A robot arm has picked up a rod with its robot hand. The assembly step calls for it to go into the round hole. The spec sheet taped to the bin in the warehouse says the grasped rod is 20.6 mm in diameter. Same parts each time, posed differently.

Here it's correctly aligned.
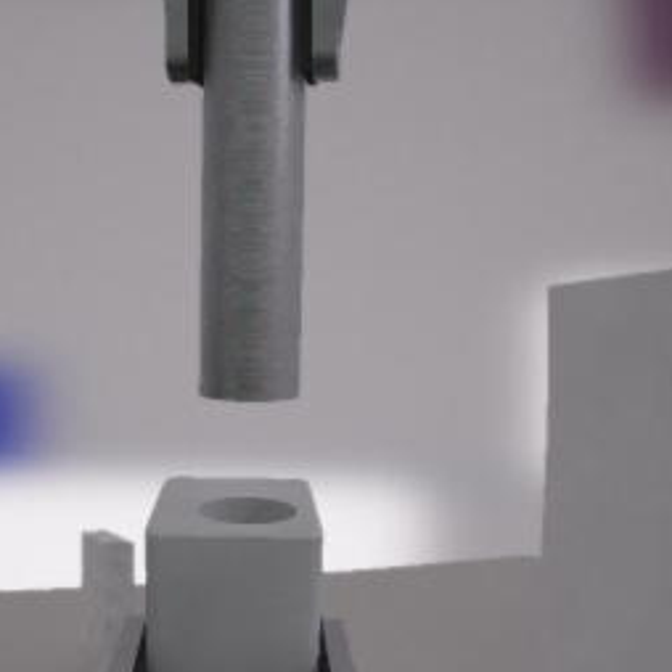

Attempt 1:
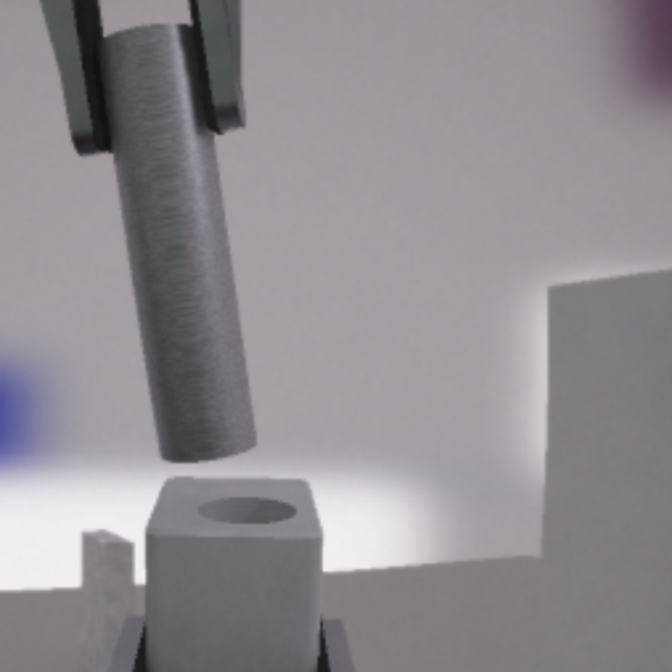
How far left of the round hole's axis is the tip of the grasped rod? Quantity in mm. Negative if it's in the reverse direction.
8.3
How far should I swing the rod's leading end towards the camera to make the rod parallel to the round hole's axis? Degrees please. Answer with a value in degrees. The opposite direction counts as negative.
2
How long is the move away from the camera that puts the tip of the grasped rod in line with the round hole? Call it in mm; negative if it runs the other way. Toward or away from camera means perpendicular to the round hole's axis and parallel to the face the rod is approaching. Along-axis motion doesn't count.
-2.2
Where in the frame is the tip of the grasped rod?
(208,449)
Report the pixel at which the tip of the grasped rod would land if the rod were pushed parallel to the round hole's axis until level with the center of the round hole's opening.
(208,506)
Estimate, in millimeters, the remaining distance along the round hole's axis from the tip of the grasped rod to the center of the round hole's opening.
12.6 mm

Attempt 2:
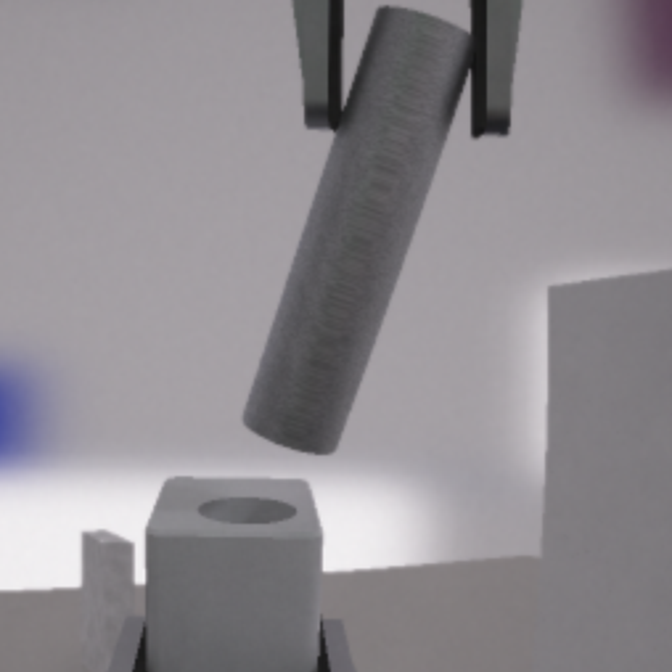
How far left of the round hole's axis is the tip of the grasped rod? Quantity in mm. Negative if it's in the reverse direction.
-8.4
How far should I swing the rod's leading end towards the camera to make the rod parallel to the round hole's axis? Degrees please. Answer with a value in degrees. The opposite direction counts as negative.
7
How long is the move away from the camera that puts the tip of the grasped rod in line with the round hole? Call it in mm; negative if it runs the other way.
0.9
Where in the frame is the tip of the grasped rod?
(289,433)
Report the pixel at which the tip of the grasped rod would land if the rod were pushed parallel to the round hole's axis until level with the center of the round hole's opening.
(287,512)
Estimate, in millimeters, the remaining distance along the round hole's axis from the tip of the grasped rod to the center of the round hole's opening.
16.9 mm

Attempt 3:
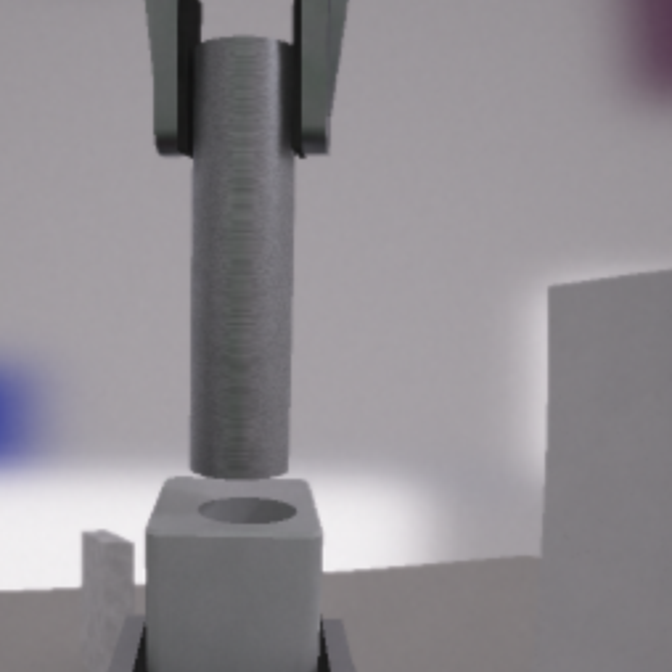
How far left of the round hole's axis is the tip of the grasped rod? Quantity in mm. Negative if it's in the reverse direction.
1.8
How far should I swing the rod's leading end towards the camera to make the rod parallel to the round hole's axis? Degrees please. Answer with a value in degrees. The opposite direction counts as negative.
0
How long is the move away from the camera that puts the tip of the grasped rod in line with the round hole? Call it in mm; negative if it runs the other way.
0.5
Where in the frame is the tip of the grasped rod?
(239,468)
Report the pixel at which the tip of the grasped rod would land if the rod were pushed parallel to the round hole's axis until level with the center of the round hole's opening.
(238,510)
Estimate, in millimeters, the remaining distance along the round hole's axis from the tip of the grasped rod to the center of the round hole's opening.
9.1 mm

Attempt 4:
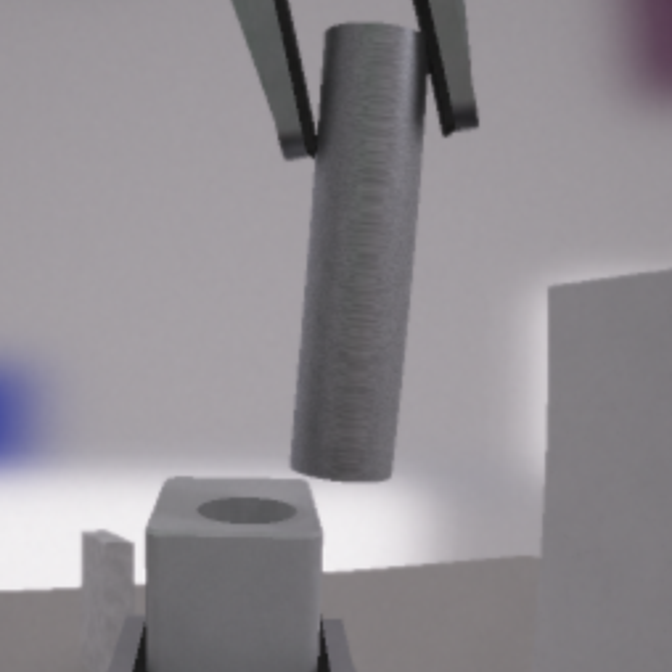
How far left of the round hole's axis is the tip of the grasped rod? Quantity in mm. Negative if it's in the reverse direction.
-18.9
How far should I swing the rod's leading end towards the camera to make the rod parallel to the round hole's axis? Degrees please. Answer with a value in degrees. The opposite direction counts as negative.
0
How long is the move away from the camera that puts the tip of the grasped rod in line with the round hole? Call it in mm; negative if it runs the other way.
6.9
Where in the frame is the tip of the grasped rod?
(340,470)
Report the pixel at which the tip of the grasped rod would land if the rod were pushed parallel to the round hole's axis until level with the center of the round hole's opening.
(338,521)
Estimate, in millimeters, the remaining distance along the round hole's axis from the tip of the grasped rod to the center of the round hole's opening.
10.7 mm

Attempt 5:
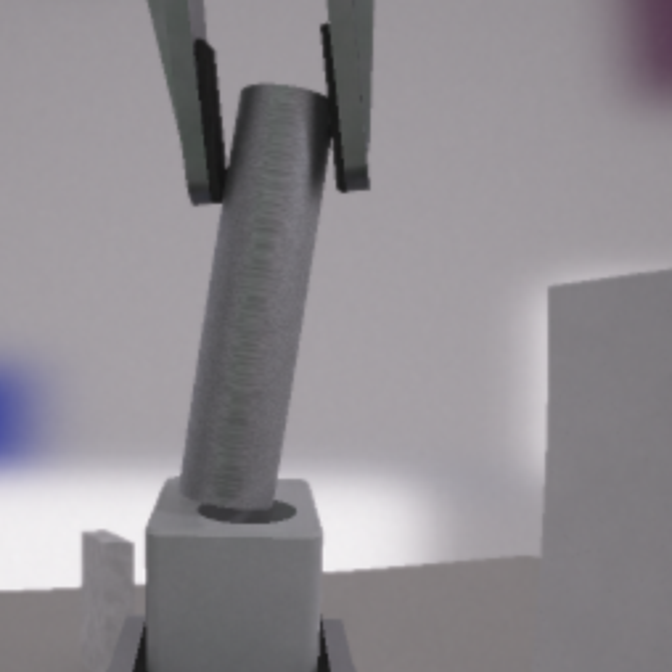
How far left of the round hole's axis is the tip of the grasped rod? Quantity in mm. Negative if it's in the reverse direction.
4.6
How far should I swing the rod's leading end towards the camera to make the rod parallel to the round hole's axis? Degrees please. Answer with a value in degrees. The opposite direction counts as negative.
-4
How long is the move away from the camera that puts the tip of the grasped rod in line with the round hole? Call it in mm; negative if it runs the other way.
-3.4
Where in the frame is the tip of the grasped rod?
(225,497)
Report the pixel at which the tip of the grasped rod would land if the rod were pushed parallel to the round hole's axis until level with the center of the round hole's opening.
(225,505)
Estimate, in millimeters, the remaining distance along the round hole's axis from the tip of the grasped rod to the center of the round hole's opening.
1.7 mm
